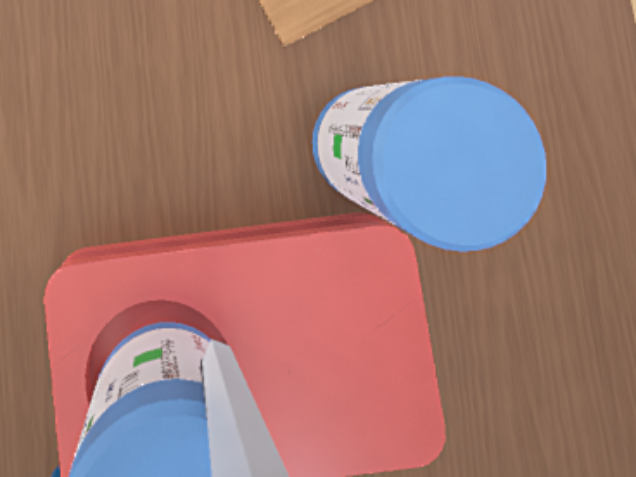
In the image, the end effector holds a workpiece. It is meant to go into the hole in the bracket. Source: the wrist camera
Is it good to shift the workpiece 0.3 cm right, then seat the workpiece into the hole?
No. That move goes the wrong way. Swing the workpiece's rear end 4° left and 11° away from the camera, pivoting on its leading end. Shift the workpiece 0.3 cm left. Then guide it straight in.

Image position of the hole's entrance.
(160, 378)

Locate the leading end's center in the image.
(165, 399)

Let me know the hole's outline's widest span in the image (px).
160

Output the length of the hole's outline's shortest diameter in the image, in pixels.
149

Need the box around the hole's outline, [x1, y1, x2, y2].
[85, 300, 235, 459]

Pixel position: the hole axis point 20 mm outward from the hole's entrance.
(155, 416)

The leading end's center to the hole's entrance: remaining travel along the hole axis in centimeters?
1.1 cm

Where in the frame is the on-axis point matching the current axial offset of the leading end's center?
(157, 398)

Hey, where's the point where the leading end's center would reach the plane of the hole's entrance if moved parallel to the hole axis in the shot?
(167, 379)
